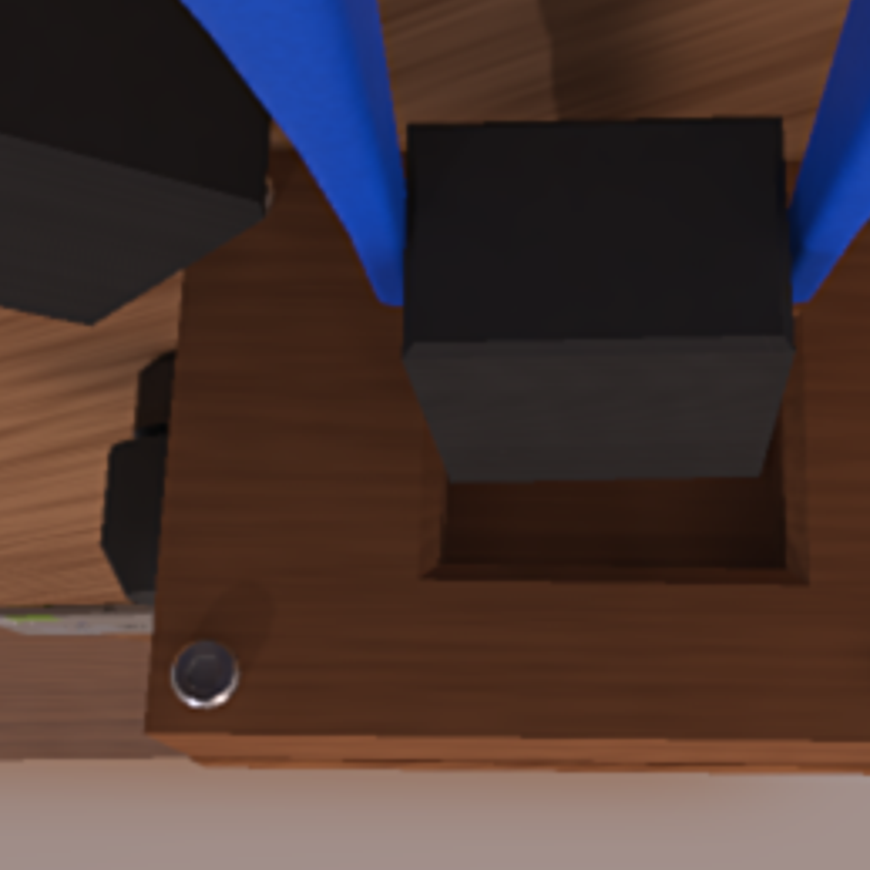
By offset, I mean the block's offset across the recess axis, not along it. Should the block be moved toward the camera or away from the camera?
toward the camera

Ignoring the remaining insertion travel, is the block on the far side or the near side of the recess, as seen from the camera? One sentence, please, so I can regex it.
It is on the far side.

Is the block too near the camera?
No

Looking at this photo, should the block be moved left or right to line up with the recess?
It should be moved right.

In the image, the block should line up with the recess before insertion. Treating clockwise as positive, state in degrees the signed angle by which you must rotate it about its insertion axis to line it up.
+2°

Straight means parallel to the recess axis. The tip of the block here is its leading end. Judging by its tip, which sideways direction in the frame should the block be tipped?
Left

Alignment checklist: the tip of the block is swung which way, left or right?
right

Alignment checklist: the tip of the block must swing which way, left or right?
left
